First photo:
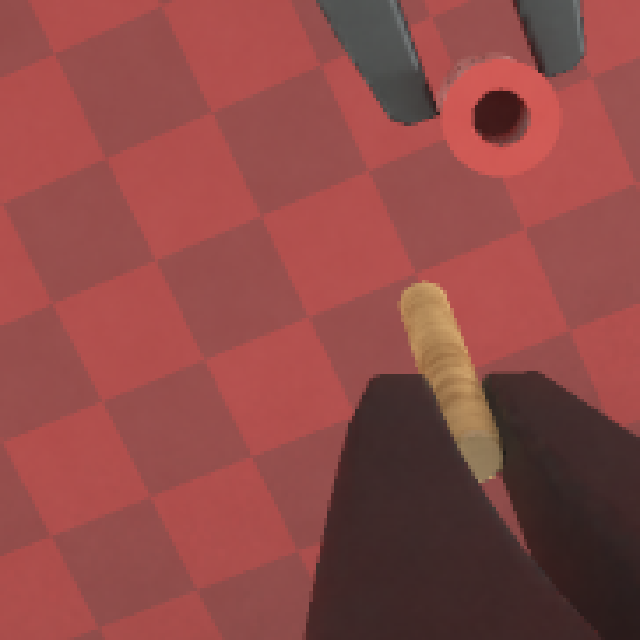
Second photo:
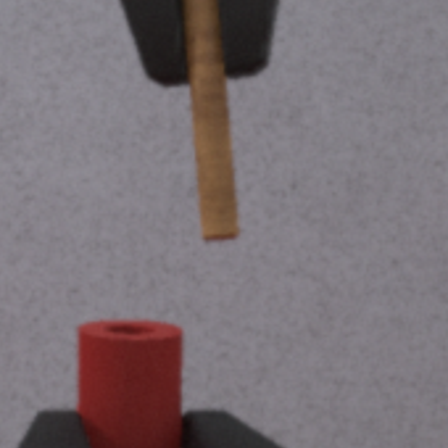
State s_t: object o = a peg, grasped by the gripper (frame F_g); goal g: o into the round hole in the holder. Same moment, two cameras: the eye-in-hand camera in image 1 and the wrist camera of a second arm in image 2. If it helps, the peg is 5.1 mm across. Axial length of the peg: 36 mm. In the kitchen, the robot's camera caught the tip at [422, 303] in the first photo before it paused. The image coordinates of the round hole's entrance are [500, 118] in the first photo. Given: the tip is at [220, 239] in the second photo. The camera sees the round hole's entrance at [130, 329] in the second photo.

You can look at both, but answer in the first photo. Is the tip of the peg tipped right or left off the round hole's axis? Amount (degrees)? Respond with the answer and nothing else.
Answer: Left, 7 degrees

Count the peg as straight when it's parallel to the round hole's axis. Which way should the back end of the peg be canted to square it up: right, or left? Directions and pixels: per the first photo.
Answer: It should be canted left.

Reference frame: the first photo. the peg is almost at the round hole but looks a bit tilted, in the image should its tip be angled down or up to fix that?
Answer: its tip should be angled down.

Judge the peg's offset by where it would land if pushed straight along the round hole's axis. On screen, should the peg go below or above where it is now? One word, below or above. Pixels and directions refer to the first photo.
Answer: above

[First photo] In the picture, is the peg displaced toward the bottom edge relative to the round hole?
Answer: Yes

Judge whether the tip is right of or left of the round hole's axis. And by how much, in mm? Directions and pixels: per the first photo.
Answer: Left, 8.5 mm

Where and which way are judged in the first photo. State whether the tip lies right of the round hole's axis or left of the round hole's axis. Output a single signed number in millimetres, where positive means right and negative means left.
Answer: -8.5
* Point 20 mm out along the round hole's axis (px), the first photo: [510, 130]
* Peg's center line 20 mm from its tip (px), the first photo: [450, 382]
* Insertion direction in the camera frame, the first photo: [0.12, -0.06, 0.99]
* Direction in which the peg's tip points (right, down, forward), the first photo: [-0.01, -0.27, 0.96]
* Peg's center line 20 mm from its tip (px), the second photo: [209, 97]
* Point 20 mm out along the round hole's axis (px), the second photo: [132, 169]
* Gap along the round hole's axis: 9.5 mm
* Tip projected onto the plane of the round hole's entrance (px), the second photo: [219, 307]
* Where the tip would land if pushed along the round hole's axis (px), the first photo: [422, 288]
